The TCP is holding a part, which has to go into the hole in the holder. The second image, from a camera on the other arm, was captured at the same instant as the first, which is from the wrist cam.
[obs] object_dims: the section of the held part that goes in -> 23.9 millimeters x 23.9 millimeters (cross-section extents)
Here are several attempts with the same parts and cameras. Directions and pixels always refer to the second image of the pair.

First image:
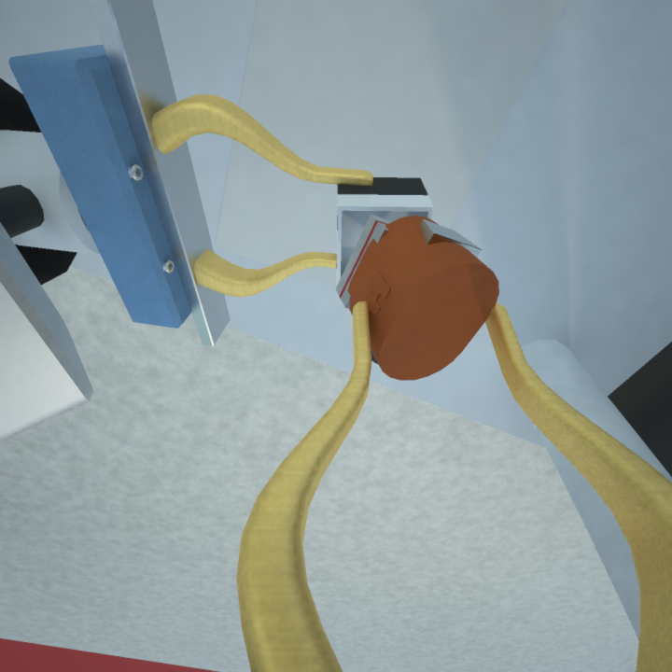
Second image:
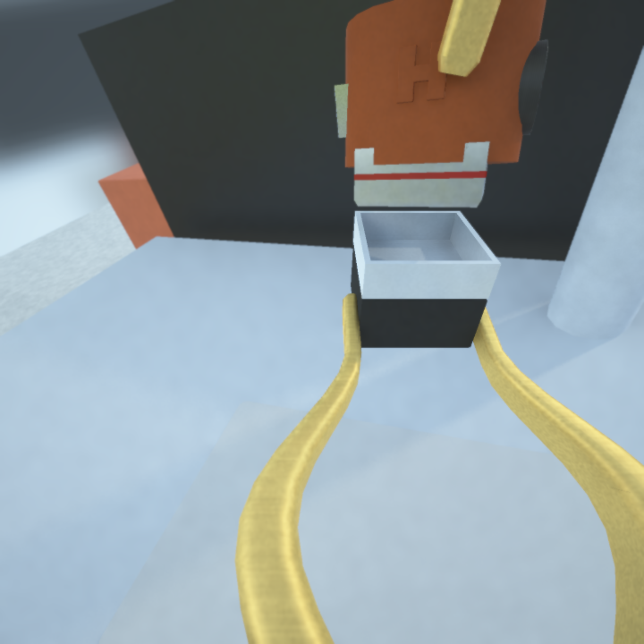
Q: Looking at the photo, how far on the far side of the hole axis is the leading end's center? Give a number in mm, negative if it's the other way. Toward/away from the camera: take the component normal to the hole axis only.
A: 0.5
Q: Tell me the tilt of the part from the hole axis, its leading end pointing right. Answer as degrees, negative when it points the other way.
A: 6
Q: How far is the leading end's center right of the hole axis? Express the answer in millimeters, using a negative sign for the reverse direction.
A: -0.3
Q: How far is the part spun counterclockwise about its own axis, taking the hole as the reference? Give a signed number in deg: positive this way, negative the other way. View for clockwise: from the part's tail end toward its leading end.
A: -24
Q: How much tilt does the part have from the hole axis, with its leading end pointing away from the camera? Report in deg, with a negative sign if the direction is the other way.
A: -16
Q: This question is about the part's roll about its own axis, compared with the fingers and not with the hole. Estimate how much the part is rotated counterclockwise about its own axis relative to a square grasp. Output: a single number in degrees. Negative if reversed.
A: -23

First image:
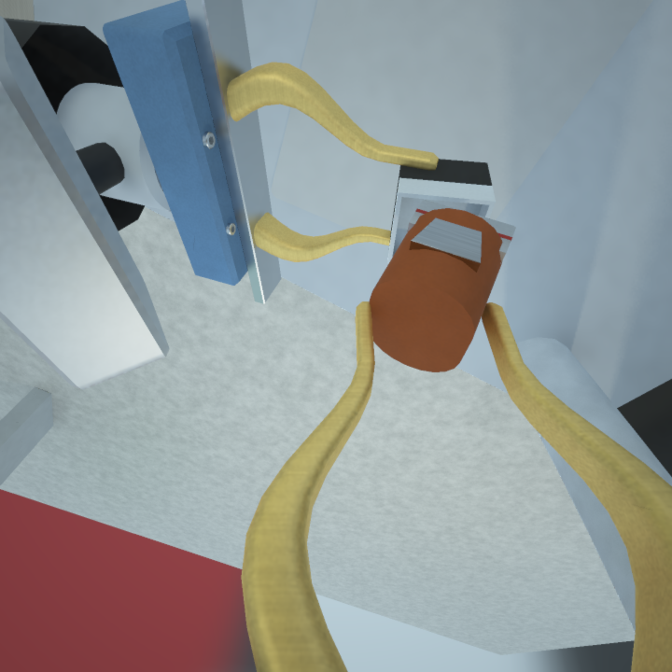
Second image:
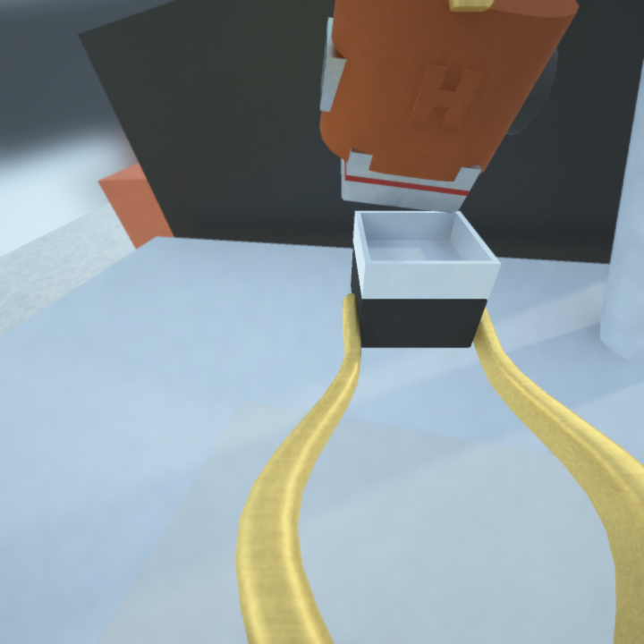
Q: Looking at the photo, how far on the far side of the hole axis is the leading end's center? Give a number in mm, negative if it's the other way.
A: 2.6
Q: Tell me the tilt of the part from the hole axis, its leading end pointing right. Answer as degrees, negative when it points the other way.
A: -12
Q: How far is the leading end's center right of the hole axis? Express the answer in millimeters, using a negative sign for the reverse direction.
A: -7.6
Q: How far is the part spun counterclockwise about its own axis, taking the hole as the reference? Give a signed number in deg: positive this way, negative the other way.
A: 0
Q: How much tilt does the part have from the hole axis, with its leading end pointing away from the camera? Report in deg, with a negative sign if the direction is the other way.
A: 17
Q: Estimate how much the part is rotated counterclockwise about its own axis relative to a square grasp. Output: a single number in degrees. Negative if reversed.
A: 3

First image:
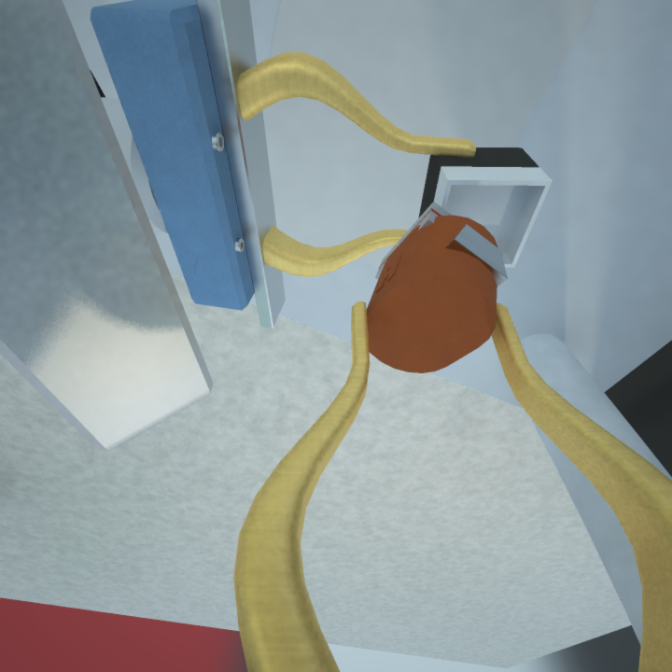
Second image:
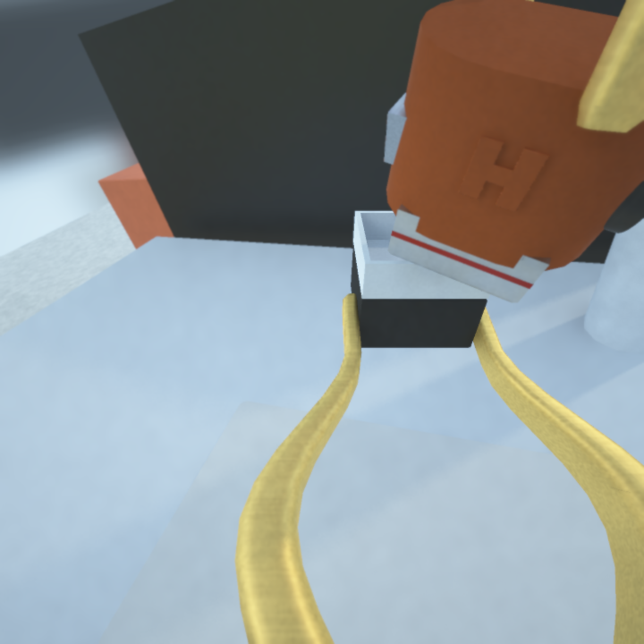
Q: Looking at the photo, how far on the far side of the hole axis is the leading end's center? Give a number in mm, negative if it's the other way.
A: -10.0
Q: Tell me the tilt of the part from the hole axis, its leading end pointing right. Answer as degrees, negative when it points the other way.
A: -7
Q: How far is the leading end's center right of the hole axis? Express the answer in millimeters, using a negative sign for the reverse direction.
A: 9.8
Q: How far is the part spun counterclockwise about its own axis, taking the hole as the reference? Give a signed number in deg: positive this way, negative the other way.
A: -29
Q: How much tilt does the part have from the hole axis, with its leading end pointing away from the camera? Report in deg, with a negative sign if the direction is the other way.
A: 16
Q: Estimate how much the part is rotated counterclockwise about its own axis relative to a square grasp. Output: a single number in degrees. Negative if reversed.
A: -29
